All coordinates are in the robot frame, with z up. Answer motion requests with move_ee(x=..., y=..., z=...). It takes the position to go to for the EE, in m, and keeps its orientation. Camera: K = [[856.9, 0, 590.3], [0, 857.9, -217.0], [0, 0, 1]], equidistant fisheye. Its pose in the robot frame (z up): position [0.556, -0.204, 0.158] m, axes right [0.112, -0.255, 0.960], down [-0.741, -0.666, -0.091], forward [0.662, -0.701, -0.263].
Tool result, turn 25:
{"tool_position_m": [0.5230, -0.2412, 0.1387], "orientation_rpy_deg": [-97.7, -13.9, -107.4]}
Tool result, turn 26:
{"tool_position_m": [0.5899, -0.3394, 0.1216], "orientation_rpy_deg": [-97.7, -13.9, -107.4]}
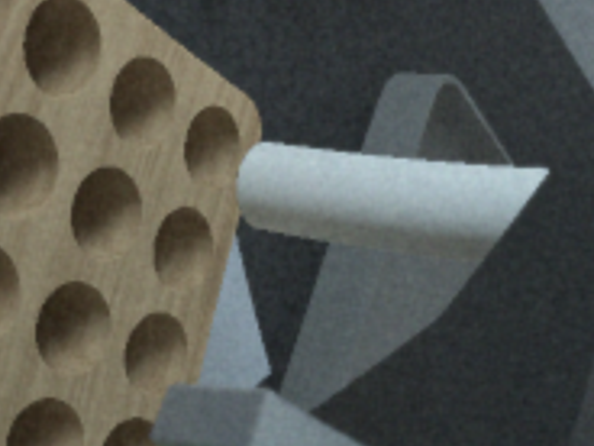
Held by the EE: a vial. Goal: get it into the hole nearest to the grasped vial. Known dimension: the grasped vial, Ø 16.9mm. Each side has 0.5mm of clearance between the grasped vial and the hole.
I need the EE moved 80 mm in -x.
move_ee(x=0.5099, y=-0.3394, z=0.1216)
